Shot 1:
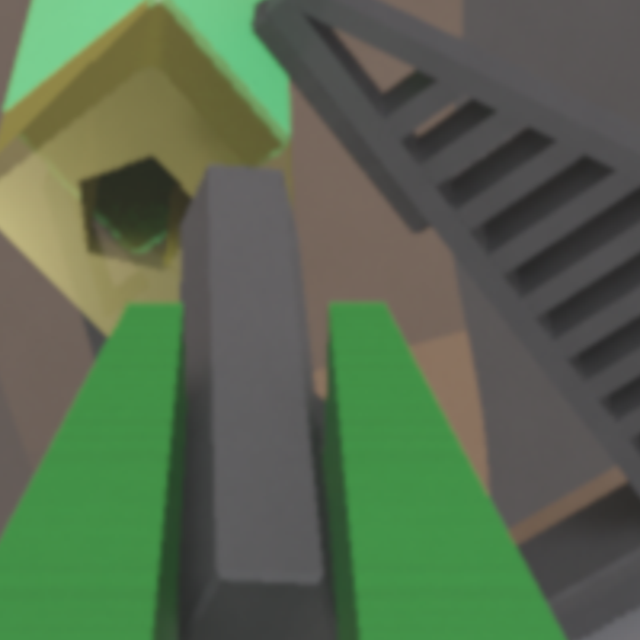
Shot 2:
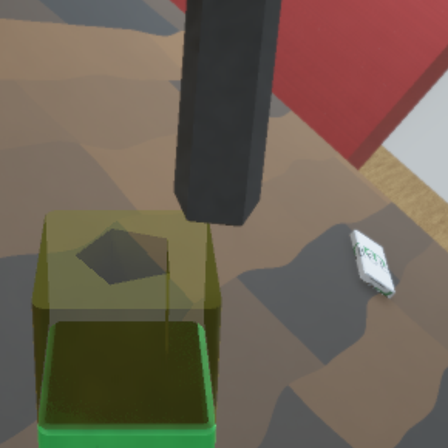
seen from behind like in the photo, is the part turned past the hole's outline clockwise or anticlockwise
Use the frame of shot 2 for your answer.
clockwise
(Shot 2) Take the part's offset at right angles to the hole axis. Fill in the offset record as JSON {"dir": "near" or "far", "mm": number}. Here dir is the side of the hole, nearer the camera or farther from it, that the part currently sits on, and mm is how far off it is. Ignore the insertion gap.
{"dir": "near", "mm": 1}
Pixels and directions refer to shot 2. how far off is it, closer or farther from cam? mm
closer, 1 mm
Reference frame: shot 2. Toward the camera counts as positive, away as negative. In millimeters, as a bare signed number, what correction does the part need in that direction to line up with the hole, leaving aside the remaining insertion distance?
-1
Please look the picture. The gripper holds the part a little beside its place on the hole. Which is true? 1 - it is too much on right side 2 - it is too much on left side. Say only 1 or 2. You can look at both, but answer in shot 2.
1
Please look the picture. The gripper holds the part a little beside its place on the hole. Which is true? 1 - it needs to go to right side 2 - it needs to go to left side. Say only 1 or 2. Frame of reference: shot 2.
2
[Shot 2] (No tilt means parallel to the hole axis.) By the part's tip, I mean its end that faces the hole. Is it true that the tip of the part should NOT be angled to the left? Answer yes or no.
yes
